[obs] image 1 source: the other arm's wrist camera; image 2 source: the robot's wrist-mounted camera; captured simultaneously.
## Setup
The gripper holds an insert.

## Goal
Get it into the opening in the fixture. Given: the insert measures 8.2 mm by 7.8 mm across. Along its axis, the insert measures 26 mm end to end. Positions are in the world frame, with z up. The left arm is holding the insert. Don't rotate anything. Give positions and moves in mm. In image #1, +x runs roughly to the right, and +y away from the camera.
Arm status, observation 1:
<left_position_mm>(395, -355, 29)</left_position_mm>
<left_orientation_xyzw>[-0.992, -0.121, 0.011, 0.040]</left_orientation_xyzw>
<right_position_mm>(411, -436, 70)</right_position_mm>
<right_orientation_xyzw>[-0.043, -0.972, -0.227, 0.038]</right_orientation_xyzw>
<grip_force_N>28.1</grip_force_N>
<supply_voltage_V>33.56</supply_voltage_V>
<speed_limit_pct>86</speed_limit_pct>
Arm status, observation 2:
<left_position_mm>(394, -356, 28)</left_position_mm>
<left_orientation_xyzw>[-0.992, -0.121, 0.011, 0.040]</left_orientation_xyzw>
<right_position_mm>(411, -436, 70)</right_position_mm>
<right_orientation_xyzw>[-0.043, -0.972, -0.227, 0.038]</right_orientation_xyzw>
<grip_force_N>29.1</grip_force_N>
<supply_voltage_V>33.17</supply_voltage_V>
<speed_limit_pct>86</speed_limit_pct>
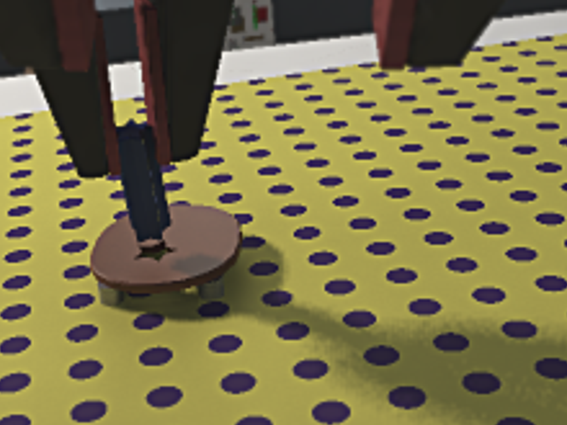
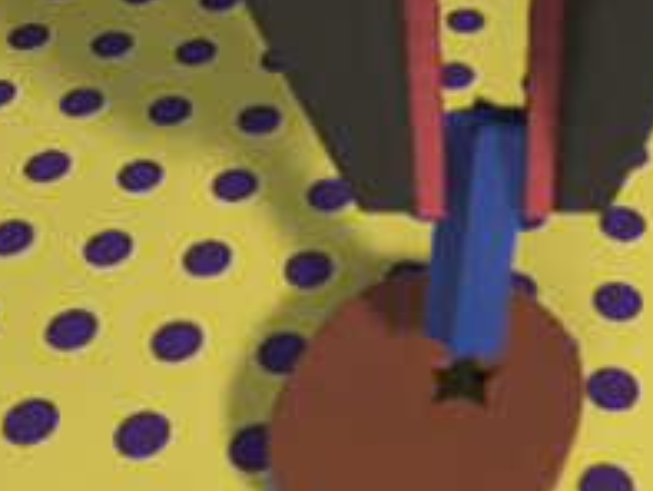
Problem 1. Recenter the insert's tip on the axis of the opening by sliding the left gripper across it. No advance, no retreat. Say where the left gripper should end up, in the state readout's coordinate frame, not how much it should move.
(394, -355, 28)
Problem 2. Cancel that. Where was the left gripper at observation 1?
(395, -355, 29)
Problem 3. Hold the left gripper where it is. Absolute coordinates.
(394, -356, 28)
